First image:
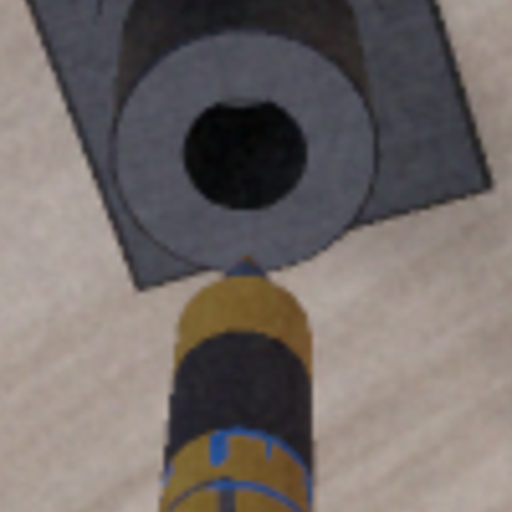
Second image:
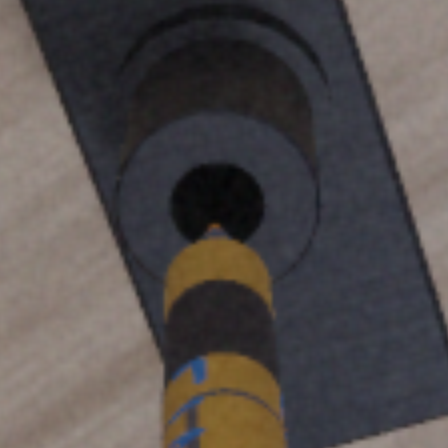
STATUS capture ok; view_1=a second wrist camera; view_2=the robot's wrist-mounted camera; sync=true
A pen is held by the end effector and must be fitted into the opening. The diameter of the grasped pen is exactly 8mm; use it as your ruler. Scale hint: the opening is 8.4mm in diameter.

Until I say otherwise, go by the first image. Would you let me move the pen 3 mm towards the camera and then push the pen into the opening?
Yes. It's already straight, so go ahead.
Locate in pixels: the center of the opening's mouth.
(244, 154)
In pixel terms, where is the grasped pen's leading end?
(247, 261)
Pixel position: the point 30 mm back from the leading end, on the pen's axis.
(239, 456)
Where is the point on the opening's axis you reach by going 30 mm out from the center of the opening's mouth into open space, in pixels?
(251, 316)
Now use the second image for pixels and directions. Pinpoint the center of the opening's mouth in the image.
(217, 206)
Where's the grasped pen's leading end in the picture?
(215, 228)
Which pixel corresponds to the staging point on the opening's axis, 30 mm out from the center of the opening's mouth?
(212, 335)
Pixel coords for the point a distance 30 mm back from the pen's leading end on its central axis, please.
(221, 376)
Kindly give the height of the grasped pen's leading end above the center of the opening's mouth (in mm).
14 mm
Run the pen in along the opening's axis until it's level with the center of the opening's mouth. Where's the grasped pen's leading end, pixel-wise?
(217, 177)
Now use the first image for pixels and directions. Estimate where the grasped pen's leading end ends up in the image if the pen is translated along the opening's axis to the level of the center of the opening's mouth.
(244, 191)
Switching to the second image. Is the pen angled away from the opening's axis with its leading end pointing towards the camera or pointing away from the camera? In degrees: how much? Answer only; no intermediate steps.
0°
